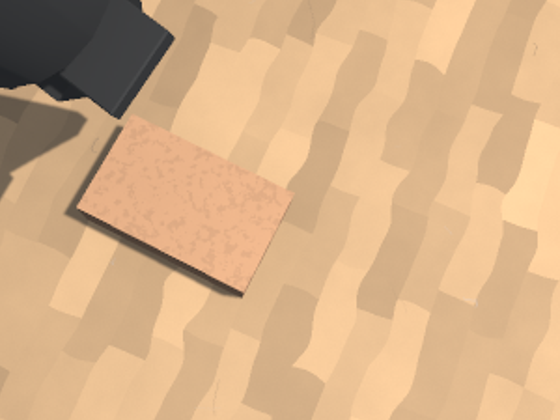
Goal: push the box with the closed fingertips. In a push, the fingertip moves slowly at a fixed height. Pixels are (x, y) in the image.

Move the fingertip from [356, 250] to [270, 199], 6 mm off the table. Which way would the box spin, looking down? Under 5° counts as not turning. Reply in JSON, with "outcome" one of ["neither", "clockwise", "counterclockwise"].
{"outcome": "counterclockwise"}

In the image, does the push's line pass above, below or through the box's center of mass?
Above it

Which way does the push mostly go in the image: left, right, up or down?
left
